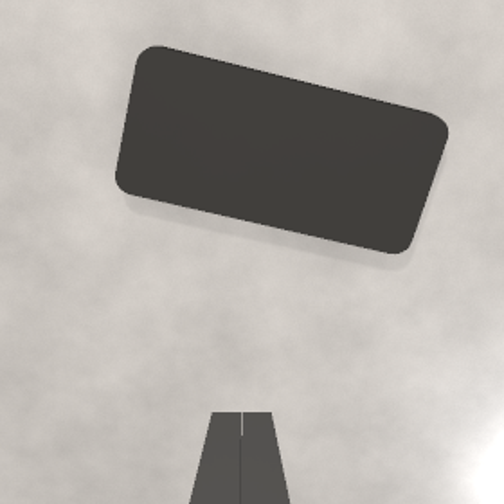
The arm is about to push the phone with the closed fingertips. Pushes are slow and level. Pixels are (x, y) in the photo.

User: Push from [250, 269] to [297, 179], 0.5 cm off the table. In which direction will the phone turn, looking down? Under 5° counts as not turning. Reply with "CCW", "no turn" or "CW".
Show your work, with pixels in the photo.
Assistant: In the photo, it goes mostly up.
The center of mass is at [280, 153].
The push's line passes right of the center of mass.
Pushing up, right of the center of mass, turns it counterclockwise.
Answer: CCW
